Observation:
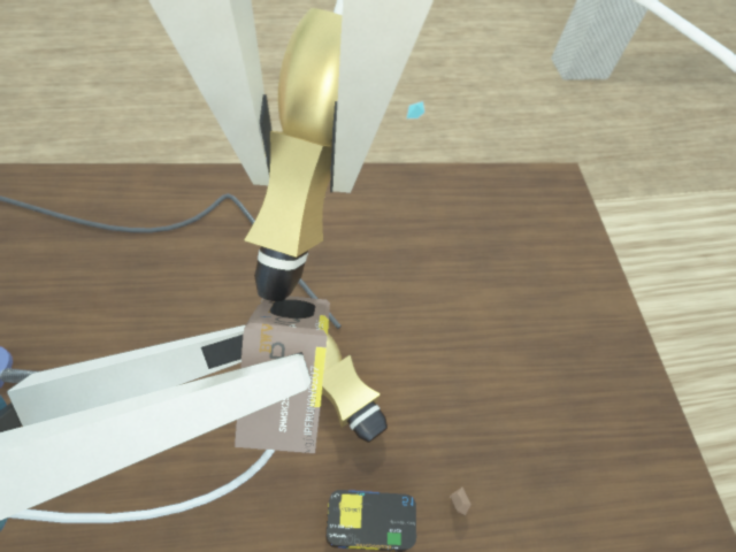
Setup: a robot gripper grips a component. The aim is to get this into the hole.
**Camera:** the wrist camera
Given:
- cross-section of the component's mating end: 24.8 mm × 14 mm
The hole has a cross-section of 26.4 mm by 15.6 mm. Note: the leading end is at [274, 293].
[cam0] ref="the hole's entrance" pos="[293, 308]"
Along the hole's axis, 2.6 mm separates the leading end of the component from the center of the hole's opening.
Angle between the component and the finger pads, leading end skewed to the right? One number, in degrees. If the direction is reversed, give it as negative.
-9.8
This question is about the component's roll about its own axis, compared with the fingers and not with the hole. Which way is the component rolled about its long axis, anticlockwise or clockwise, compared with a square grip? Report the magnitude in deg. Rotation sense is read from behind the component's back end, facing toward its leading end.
13.9° clockwise
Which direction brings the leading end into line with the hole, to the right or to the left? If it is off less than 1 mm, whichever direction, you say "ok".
Right
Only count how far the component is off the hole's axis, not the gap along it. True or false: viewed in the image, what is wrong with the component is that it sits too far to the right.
False
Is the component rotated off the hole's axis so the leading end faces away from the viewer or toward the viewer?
Away
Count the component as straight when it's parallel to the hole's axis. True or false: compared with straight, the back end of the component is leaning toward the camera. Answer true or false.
true
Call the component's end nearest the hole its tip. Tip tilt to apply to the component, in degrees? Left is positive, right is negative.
-7.5°
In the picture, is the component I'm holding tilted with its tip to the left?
Yes
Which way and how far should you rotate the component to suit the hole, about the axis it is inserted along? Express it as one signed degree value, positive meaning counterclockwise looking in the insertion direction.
+13.2°
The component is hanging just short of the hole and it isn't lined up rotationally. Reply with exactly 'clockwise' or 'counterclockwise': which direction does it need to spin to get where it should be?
counterclockwise
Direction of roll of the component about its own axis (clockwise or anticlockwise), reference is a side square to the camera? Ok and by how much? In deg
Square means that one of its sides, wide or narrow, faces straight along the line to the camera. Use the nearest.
16.8° clockwise
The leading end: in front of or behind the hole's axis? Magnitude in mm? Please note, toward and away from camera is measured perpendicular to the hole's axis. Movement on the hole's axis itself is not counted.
10 mm behind
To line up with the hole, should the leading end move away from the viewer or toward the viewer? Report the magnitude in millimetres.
10 mm toward
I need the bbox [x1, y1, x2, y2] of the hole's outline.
[269, 299, 315, 318]
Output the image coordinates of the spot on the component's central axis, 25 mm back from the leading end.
[289, 230]
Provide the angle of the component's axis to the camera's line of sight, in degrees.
69.8
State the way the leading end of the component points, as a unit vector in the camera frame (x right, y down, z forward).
[-0.26, 0.93, 0.27]
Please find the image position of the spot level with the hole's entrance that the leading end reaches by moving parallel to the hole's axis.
[274, 299]
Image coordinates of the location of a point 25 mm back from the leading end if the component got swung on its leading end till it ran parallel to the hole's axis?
[280, 227]
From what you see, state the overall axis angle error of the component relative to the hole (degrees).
10.0
